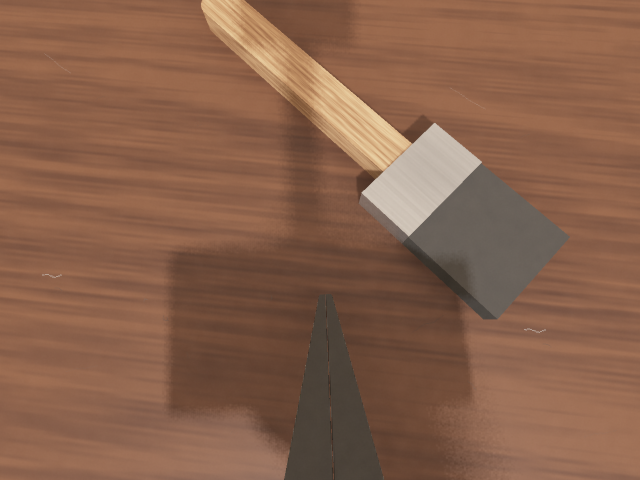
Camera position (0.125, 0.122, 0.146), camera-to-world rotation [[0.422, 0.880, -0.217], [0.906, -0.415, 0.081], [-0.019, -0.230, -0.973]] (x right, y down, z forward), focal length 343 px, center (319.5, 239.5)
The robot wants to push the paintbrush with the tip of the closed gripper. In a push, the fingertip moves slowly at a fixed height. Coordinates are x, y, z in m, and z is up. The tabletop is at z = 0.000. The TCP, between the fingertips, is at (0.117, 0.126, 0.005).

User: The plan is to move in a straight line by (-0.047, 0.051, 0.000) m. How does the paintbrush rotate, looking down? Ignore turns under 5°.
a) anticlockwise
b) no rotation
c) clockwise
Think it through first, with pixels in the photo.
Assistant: The push goes from (325, 299) to (384, 154).
In the photo, it goes mostly up.
The center of mass is at (385, 155).
The push's line passes through the center of mass.
Pushing up, through the center of mass, slides it with almost no turn.
Answer: b

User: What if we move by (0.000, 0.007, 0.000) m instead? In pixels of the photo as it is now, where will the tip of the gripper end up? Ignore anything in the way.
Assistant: (341, 291)

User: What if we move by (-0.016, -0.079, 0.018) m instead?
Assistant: (98, 350)

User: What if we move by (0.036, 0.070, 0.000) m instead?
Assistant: (523, 305)

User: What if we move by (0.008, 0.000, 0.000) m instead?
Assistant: (333, 316)
